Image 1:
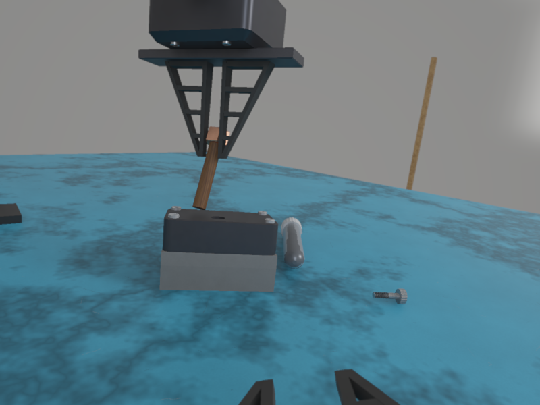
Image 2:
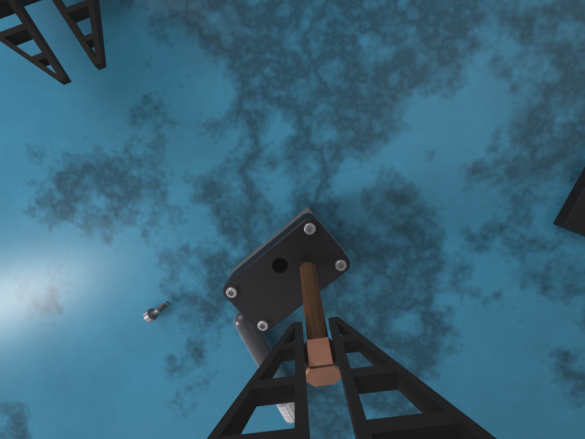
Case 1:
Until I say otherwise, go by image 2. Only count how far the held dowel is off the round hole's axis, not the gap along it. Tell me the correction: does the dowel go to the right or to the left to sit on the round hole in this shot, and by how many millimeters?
To the left, 15.2 millimeters
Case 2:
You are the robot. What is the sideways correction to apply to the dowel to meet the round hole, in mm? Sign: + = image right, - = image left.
-15.2 mm
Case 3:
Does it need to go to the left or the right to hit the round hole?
left
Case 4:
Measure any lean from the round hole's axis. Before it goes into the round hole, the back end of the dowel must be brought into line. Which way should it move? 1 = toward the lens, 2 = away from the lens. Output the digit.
1
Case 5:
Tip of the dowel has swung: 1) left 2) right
1
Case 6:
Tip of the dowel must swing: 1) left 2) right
2
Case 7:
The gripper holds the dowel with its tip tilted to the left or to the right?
The tip is tilted to the left.
